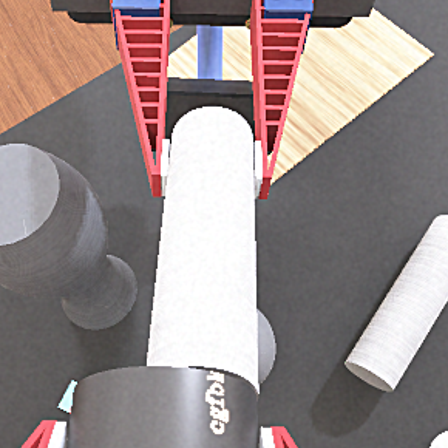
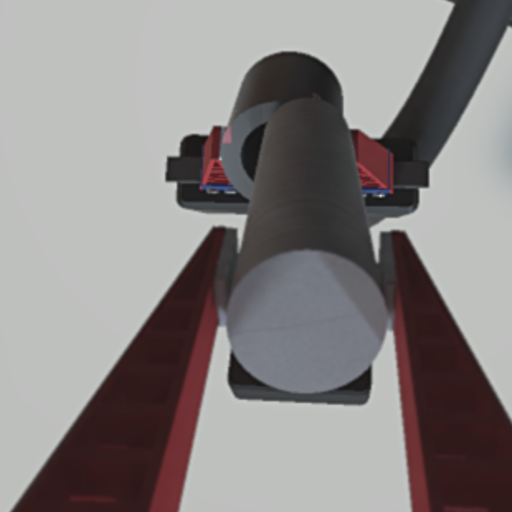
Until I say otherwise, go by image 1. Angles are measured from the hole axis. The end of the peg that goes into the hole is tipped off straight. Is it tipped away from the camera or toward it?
toward
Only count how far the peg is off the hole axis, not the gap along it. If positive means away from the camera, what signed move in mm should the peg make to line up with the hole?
-8.7 mm
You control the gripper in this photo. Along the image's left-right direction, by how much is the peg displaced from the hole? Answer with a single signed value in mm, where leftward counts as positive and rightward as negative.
-8.0 mm
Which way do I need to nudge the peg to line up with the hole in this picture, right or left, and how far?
Left, 8.0 mm
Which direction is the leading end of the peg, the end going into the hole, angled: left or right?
left
